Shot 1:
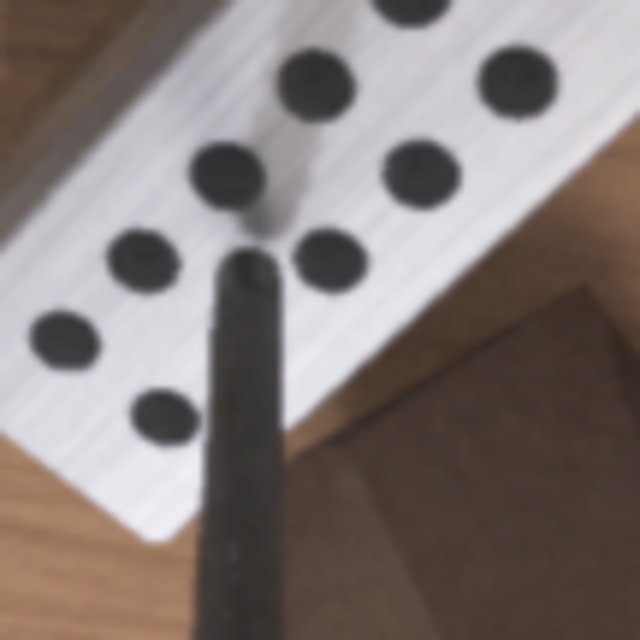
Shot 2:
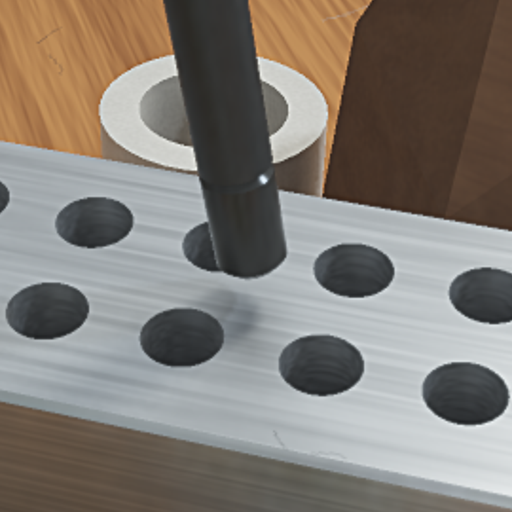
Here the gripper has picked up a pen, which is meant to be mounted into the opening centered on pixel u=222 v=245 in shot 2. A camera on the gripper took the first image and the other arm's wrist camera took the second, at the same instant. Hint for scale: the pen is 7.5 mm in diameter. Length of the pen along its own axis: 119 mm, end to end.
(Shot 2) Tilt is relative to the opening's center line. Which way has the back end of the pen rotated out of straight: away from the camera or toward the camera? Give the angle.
Away from the camera, 5°
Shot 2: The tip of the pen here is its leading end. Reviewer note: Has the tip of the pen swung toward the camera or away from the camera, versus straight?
The tip has swung 5° toward the camera.
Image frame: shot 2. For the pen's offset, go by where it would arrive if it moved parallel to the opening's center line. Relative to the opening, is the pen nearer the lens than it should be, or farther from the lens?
Nearer
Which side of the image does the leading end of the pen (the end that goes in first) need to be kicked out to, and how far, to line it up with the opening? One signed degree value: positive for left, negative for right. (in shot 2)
9°
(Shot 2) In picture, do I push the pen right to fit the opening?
No
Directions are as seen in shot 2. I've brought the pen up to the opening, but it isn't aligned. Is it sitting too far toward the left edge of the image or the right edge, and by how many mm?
The right edge, 3 mm
